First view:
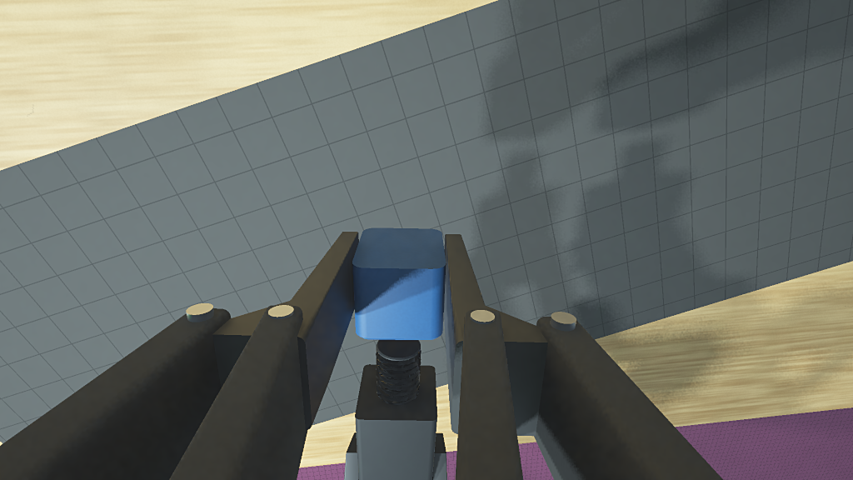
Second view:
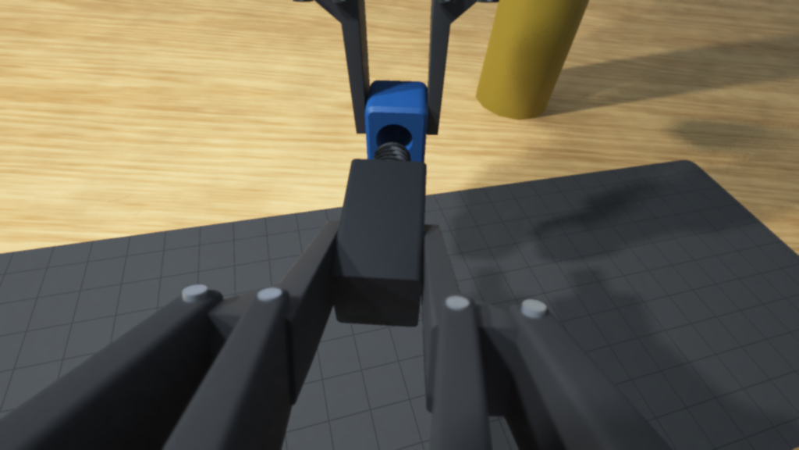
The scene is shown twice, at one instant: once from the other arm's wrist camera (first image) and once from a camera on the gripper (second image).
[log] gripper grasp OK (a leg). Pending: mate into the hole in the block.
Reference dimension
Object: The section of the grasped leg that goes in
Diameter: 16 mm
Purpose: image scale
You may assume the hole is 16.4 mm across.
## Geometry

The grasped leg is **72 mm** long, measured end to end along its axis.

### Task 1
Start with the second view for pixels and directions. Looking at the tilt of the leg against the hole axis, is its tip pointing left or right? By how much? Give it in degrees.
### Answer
right, 1°

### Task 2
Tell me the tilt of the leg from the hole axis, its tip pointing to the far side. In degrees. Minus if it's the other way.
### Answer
-1

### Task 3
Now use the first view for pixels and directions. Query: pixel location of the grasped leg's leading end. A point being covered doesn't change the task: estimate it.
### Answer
(398, 344)

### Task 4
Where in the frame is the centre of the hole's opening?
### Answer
(398, 315)

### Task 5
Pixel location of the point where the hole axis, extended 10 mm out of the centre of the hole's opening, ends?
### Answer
(398, 340)

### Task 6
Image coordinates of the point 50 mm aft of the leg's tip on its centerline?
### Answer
(397, 449)

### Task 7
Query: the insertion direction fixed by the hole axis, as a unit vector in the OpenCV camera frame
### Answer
[0.02, -0.92, -0.38]

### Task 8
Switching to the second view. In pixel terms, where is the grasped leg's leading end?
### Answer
(392, 156)

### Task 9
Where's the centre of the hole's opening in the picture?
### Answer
(394, 140)

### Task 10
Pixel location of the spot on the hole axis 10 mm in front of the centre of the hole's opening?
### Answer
(393, 153)

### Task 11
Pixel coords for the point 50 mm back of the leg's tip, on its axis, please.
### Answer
(382, 247)

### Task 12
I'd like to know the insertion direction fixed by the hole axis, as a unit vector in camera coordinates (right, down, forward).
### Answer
[0.04, -0.72, 0.69]

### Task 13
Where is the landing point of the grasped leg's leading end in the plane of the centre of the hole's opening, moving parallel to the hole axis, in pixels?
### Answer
(394, 140)

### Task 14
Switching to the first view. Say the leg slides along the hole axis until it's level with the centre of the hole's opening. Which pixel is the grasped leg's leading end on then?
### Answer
(398, 315)
